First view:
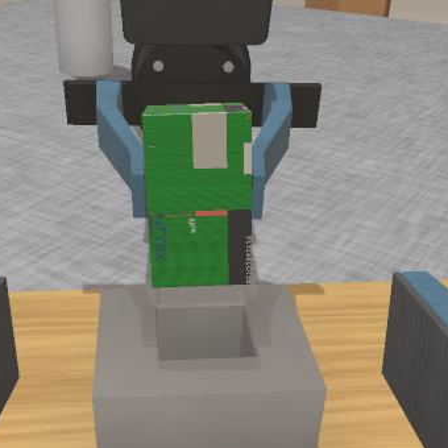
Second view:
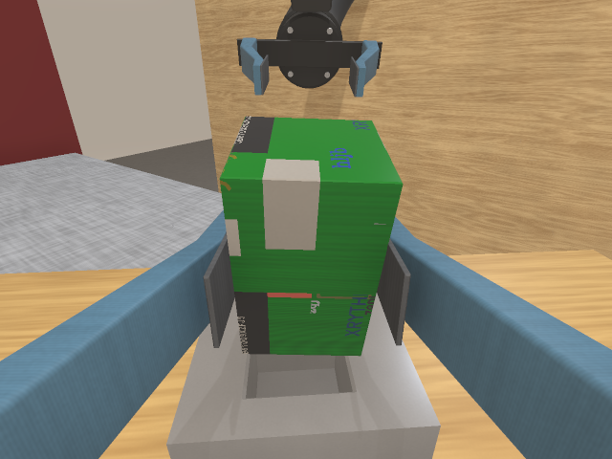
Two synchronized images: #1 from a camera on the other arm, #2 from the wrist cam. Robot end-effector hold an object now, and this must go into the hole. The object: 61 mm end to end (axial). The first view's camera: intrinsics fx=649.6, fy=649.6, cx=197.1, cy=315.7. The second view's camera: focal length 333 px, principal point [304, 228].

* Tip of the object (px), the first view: [200, 270]
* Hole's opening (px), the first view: [204, 329]
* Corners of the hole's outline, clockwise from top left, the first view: [157, 305], [243, 303], [257, 355], [160, 358]
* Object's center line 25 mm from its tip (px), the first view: [198, 207]
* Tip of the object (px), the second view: [301, 308]
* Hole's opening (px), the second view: [297, 351]
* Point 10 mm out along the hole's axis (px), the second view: [296, 332]
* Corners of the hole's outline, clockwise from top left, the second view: [253, 321], [336, 317], [353, 389], [245, 396]
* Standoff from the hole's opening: 25.0 mm
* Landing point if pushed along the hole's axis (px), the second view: [302, 360]
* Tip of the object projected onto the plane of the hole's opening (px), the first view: [199, 323]
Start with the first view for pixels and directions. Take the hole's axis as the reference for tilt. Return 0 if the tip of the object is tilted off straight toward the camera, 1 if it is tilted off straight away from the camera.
0
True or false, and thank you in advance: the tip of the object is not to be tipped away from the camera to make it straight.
False
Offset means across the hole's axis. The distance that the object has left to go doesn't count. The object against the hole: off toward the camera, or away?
away
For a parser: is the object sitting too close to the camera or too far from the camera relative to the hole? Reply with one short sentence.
It is too far from the camera.
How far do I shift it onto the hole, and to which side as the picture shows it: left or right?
2.3 mm to the right
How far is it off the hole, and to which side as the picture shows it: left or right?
2.3 mm to the left
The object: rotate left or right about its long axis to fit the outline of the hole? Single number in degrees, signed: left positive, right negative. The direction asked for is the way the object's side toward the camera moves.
-3
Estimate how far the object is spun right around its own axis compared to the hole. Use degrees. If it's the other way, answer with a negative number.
-3
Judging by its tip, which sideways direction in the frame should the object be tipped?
Left
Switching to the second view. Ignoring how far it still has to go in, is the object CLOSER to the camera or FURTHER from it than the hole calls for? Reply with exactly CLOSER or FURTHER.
CLOSER
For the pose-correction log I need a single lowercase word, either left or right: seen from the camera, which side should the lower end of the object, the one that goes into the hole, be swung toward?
right
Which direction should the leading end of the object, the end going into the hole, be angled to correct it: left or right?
right
